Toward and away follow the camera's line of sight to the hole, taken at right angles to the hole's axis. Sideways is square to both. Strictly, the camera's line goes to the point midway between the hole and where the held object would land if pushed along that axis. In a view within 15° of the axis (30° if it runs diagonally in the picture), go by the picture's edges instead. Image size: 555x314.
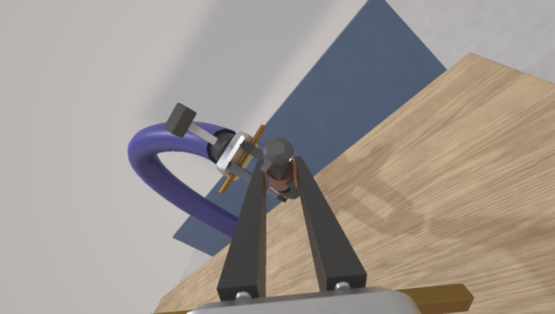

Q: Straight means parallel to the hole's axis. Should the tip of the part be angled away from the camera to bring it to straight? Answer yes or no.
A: no

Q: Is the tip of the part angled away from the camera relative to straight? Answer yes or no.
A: yes

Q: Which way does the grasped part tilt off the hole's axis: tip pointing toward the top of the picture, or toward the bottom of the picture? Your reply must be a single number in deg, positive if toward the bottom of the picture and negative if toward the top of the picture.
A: 12

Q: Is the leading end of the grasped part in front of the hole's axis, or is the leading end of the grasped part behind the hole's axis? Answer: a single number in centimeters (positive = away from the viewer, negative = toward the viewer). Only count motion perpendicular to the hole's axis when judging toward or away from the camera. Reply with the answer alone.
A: 0.0
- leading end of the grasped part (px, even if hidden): (281, 183)
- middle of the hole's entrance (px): (284, 185)
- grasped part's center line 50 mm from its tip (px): (280, 168)
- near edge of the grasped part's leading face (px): (287, 187)
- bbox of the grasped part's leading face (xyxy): [274, 177, 288, 190]
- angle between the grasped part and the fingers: 48°
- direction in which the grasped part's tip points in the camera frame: [0.04, 0.38, 0.92]

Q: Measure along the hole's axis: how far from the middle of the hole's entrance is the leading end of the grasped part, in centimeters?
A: Unclear at this size: probably 0.5 to 3.1 cm. A closer look would settle it.
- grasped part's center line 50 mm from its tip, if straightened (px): (261, 172)
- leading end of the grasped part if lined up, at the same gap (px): (281, 183)
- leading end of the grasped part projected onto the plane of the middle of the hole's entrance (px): (285, 185)
